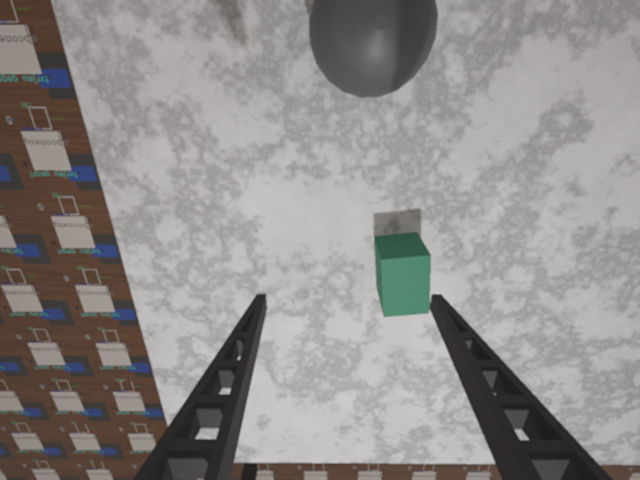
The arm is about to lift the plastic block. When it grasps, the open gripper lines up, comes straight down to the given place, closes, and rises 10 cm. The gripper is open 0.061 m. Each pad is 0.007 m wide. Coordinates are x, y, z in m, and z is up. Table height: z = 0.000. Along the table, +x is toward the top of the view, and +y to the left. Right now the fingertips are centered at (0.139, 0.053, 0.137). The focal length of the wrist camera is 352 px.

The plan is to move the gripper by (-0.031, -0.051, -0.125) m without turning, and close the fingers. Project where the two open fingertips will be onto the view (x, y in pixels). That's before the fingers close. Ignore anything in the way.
(363, 236) and (446, 236)

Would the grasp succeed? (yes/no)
no

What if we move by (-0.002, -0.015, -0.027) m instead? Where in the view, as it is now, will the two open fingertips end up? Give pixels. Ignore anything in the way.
(308, 268) and (445, 268)

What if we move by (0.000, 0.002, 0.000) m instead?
(261, 302) and (425, 302)
